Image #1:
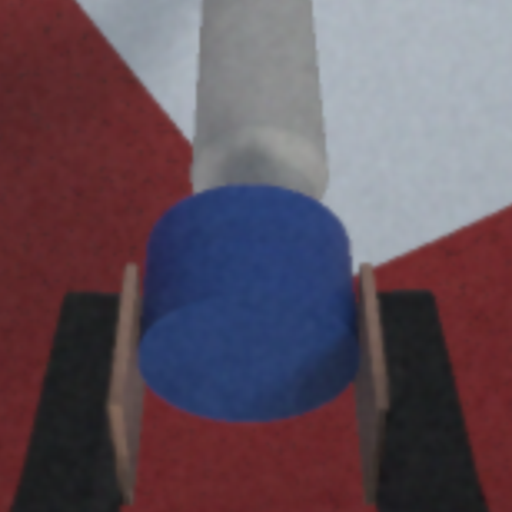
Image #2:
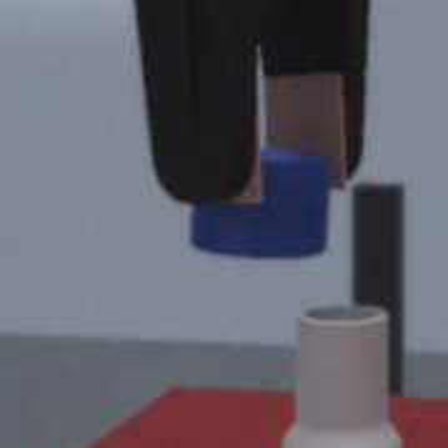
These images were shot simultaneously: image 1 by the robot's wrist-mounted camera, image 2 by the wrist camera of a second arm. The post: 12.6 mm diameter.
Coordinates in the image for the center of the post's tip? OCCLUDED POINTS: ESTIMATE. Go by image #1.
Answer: [261, 286]
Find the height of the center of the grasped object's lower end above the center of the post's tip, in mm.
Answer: 8 mm
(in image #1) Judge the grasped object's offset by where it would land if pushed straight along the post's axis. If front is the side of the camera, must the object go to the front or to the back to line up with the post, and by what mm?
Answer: To the back, 13 mm.
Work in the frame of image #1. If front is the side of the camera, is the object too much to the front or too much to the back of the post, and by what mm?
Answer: Too much to the front, 13 mm.
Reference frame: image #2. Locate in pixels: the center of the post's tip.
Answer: [342, 313]
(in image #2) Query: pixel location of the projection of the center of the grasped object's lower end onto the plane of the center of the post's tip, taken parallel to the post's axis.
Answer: [258, 306]
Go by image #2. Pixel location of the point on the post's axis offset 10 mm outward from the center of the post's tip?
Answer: [342, 240]
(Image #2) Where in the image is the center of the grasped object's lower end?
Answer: [258, 247]
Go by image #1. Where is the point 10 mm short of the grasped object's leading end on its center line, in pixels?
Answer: [248, 335]
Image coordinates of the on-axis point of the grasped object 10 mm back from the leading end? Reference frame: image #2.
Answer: [262, 176]
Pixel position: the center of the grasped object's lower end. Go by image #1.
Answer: [248, 252]
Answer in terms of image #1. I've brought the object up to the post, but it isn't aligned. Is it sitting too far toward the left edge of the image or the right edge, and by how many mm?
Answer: The left edge, 1 mm
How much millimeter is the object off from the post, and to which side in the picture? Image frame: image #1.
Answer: 1 mm to the left
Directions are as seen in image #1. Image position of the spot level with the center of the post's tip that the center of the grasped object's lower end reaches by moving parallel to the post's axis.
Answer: [248, 195]
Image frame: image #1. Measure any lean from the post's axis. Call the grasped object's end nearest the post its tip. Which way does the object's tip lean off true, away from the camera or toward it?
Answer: Toward
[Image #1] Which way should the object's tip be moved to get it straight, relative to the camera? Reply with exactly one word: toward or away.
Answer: away
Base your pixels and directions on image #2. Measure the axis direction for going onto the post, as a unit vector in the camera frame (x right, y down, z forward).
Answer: [-0.01, 1.00, 0.08]
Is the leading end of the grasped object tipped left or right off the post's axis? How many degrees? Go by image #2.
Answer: Left, 3.2°
